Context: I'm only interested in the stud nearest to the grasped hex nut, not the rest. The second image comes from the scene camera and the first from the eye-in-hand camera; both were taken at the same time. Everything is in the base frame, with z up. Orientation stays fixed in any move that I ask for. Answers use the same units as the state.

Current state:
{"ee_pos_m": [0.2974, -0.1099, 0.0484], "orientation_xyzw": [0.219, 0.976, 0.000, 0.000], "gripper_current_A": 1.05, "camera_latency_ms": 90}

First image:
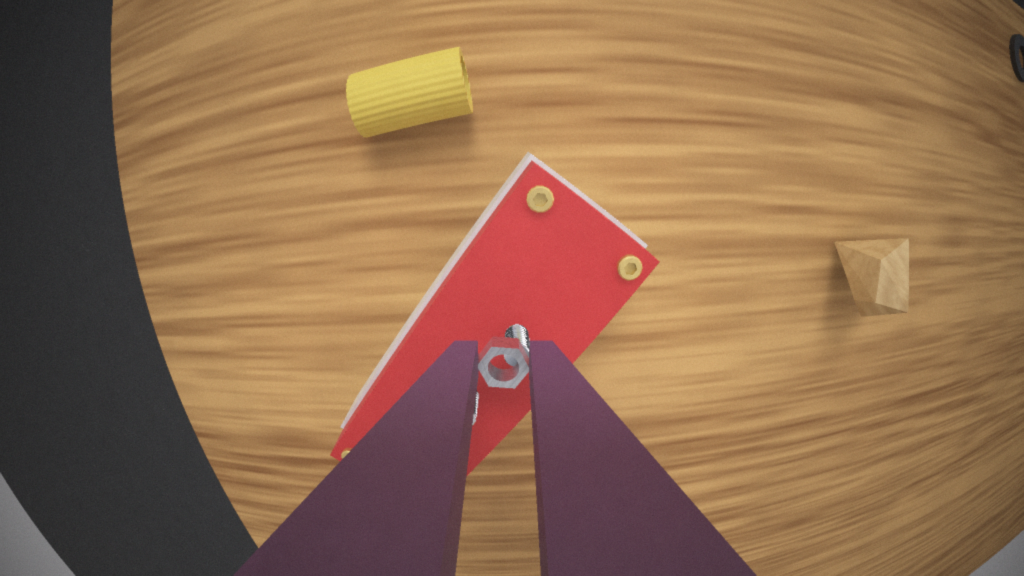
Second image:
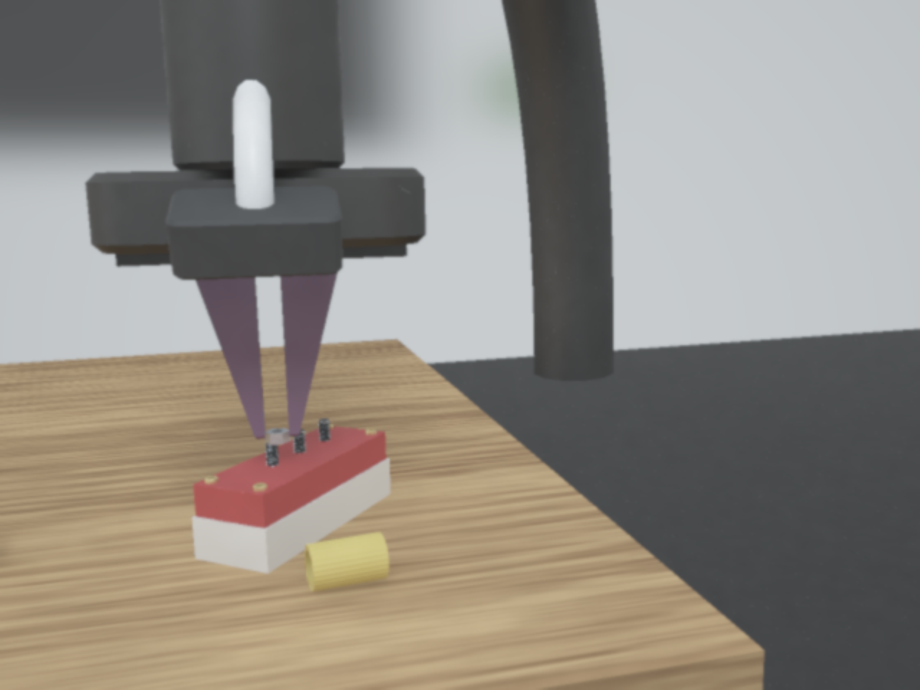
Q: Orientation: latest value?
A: [0.219, 0.976, 0.000, 0.000]

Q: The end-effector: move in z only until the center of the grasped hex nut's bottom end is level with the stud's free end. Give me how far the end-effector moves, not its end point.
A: [0.0000, 0.0000, -0.0002]
